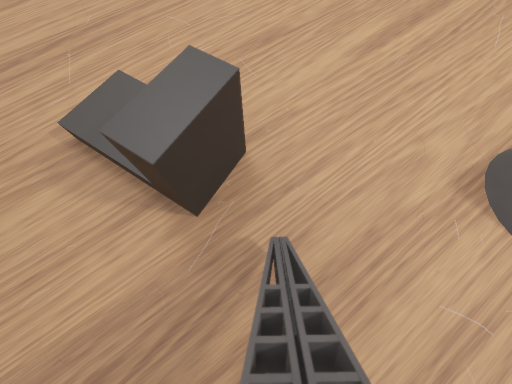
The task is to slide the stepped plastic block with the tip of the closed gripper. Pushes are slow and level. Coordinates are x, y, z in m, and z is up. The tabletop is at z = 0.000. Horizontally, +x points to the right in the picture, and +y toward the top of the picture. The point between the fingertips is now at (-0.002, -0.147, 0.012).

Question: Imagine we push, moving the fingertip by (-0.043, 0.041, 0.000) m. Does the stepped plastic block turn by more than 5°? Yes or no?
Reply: No
